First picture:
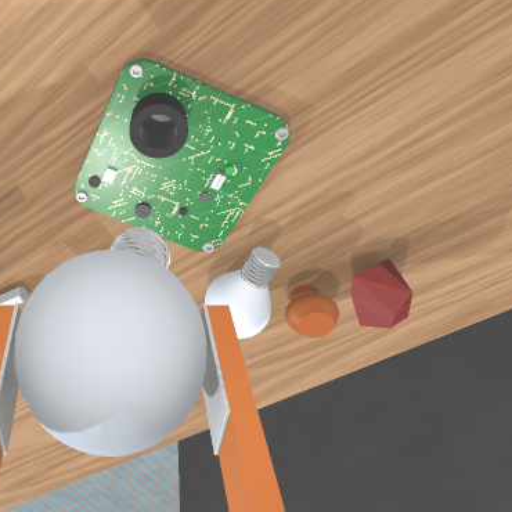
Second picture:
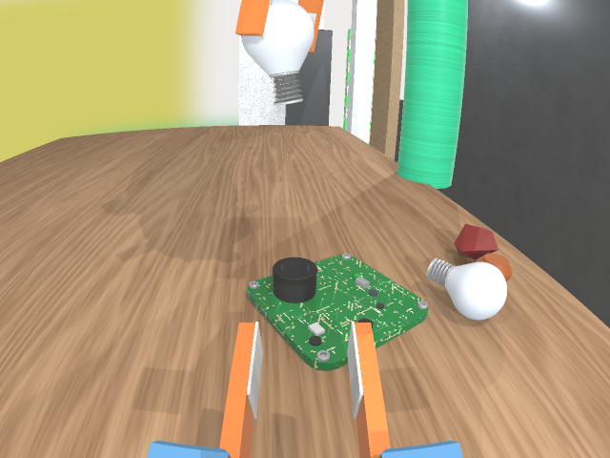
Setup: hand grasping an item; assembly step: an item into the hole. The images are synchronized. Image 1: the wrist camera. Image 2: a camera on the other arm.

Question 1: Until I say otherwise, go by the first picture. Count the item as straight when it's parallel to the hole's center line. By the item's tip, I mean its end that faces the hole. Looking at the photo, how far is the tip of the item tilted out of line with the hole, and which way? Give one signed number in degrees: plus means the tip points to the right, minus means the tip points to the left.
7°
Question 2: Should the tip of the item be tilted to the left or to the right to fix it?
The tip should be tilted to the left.
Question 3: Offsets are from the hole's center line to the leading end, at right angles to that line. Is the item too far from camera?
No
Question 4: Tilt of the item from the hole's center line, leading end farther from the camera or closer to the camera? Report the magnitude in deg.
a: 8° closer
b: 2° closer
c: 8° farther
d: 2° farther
c
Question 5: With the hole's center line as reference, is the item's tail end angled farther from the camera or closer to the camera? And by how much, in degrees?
Closer, 8°
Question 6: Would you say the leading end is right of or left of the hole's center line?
Left
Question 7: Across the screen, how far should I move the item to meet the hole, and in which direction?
3.5 mm to the right
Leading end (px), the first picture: (140, 252)
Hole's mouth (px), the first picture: (158, 132)
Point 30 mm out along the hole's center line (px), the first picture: (157, 164)
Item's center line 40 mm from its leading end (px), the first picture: (99, 378)
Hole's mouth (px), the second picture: (295, 267)
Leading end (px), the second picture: (288, 102)
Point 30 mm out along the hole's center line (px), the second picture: (296, 214)
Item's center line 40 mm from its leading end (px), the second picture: (275, 17)
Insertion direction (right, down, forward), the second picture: [-0.03, 0.92, 0.40]
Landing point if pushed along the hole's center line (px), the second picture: (285, 268)
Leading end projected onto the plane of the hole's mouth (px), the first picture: (149, 123)
